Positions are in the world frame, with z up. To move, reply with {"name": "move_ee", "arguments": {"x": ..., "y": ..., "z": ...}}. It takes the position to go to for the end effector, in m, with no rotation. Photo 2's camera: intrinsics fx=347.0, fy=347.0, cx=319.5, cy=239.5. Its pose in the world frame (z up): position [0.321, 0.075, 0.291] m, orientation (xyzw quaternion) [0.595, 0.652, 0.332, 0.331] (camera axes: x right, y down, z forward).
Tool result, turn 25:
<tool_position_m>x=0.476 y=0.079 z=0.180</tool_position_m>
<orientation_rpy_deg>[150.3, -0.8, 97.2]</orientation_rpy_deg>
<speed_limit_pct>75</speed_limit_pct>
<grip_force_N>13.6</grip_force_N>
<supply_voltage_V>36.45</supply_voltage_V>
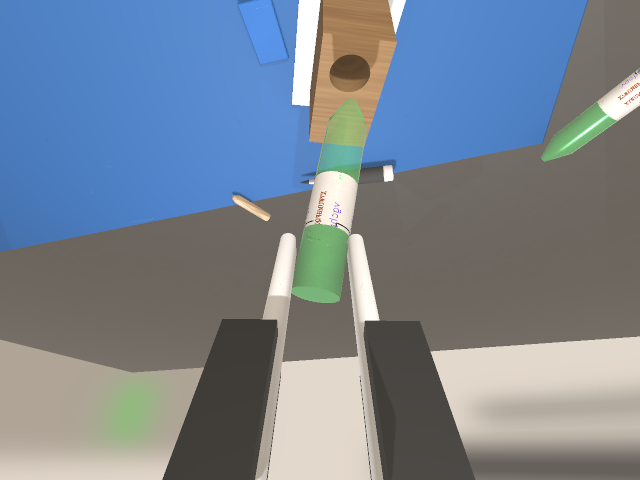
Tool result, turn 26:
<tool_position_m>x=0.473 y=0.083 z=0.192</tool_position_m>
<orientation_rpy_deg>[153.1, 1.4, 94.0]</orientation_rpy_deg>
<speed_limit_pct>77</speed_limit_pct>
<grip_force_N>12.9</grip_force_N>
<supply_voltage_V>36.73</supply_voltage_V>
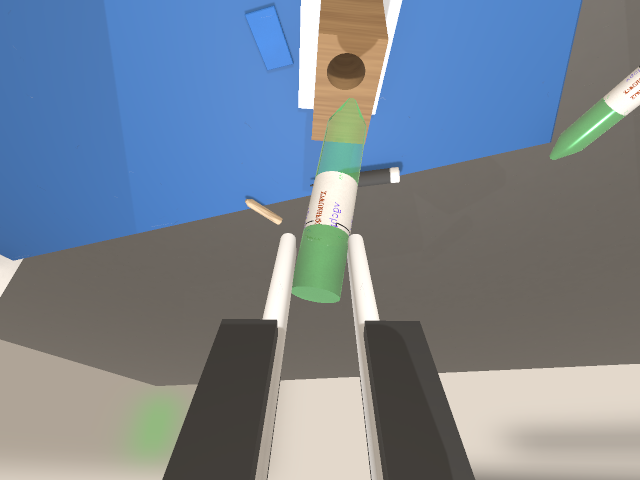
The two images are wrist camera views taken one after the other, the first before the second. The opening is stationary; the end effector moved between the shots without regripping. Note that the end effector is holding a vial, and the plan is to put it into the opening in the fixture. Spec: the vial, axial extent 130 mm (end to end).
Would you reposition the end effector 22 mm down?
{"name": "move_ee", "arguments": {"x": 0.473, "y": 0.083, "z": 0.170}}
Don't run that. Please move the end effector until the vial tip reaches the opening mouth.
{"name": "move_ee", "arguments": {"x": 0.469, "y": 0.079, "z": 0.166}}
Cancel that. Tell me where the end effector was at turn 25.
x=0.476 y=0.079 z=0.180
